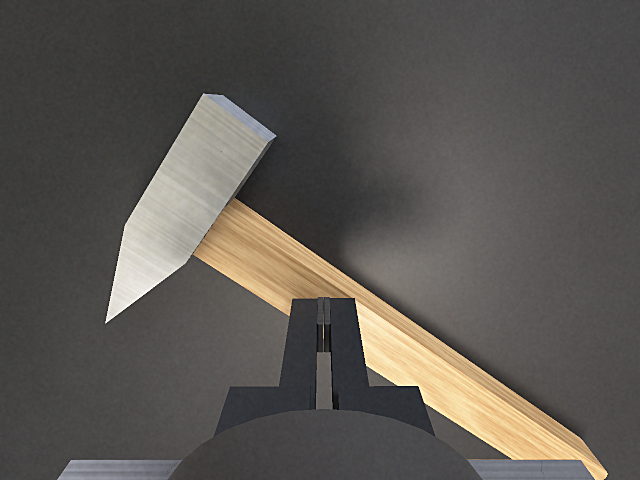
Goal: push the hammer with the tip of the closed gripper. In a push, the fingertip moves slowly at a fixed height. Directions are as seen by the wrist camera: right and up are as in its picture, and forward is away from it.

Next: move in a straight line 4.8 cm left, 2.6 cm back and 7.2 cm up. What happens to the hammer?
It slides, and turns counterclockwise by about 35° (seen from above).
